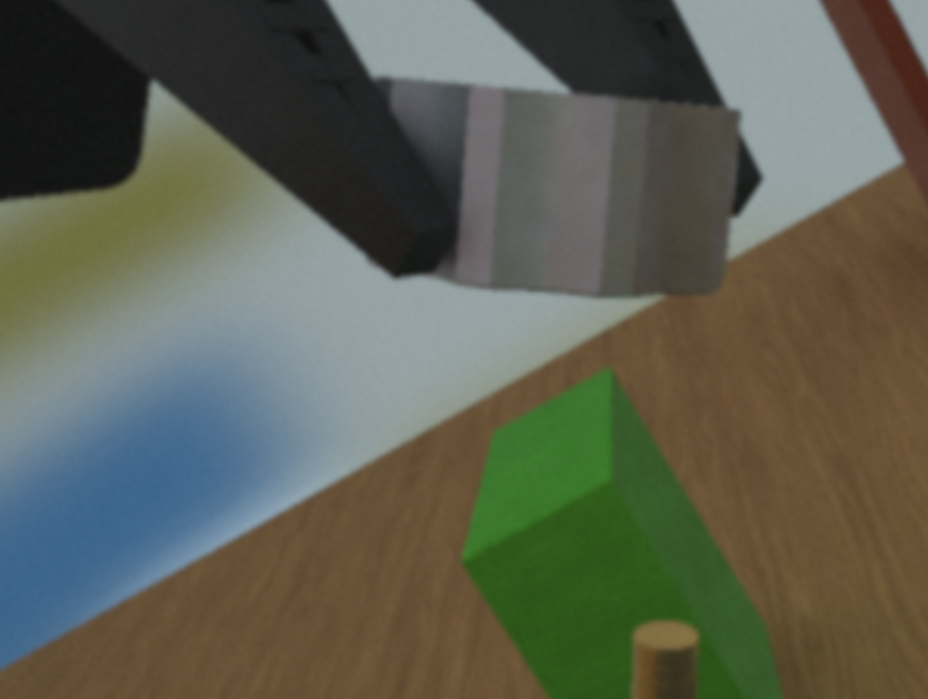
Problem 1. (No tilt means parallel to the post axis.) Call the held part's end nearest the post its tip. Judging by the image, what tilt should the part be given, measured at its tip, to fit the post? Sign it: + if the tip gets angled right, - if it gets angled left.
3.8°
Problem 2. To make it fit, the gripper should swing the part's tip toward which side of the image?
Right
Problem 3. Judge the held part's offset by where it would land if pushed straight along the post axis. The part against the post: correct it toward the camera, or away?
toward the camera
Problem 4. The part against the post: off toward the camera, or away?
away
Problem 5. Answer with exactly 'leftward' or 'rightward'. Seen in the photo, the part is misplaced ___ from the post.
leftward
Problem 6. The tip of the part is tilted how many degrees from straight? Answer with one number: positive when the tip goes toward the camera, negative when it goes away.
+3.7°
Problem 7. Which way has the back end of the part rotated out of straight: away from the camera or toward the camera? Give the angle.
Away from the camera, 3.7°
